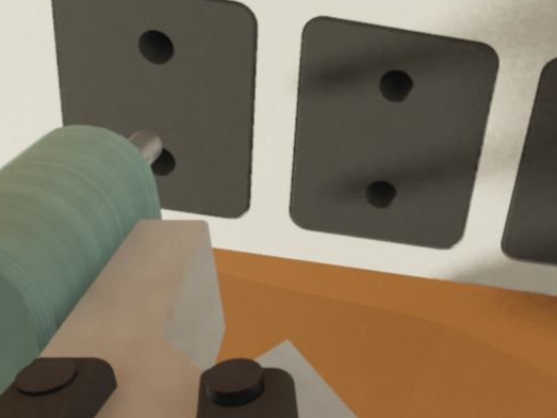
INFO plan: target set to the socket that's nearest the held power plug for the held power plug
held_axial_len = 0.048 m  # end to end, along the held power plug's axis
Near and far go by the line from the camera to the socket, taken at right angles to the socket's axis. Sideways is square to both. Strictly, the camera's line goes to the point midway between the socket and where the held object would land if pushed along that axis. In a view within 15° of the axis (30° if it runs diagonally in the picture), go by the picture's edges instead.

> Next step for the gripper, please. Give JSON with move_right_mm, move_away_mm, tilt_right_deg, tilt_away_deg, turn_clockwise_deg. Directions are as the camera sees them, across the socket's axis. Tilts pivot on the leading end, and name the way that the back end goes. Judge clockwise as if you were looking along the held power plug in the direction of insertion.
{"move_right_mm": -7.9, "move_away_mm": -6.8, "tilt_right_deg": 4, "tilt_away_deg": 2, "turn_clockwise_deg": 10}
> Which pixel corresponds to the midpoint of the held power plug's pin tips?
(159, 203)
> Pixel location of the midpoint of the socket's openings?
(157, 106)
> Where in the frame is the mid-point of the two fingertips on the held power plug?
(81, 277)
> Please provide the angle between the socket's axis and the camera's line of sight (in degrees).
30
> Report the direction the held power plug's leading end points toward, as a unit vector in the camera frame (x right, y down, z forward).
[0.04, -0.48, 0.87]
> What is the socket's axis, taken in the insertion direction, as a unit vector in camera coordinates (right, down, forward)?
[0.01, -0.55, 0.83]
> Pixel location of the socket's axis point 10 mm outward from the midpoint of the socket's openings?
(137, 134)
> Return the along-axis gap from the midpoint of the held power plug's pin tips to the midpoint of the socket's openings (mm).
12.3
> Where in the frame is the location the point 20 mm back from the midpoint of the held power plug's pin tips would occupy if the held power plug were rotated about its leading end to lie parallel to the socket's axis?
(114, 279)
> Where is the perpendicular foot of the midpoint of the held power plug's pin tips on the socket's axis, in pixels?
(132, 140)
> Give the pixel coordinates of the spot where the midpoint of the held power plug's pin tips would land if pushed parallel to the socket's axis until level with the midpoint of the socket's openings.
(181, 166)
